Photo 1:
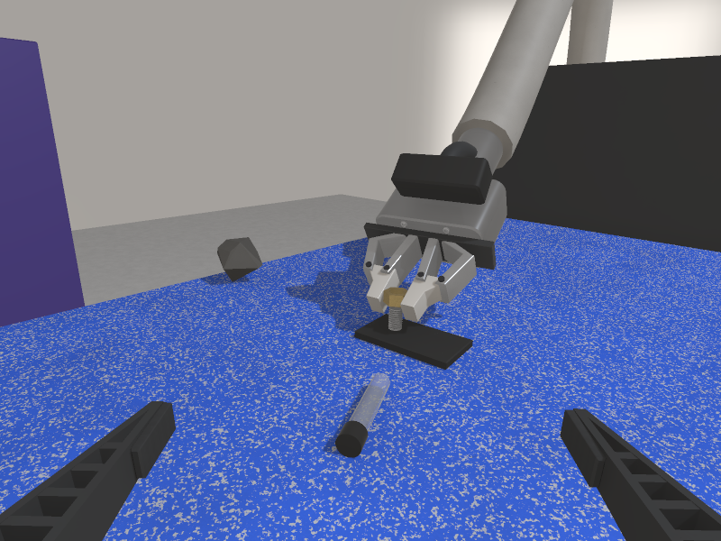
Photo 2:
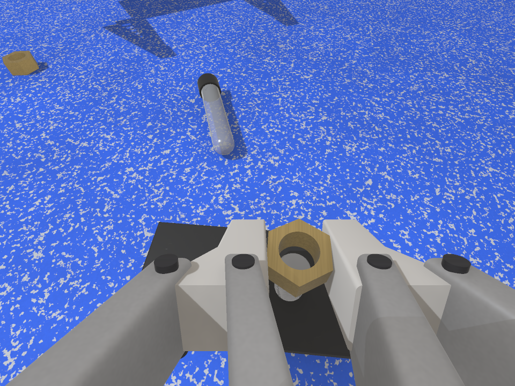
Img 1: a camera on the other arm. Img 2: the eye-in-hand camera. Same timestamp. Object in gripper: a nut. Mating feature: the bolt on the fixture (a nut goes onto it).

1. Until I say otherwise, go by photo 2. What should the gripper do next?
It's lined up and straight, so push it straight on.
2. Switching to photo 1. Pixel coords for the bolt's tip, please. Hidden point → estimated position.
[396, 307]
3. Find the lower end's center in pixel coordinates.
[396, 302]
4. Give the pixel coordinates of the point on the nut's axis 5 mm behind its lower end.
[396, 296]
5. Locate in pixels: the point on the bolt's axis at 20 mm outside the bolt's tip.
[397, 280]
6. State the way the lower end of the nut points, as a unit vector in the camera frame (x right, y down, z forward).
[-0.03, 0.95, 0.31]
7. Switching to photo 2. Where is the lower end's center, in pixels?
[295, 263]
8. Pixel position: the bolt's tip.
[294, 268]
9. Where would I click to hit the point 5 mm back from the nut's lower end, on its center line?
[297, 255]
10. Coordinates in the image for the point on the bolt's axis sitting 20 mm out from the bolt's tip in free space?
[303, 234]
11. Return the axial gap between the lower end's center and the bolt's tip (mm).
4 mm
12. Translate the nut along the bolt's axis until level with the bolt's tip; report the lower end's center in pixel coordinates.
[294, 268]
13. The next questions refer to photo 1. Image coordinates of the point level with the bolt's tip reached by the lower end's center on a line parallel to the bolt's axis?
[396, 307]
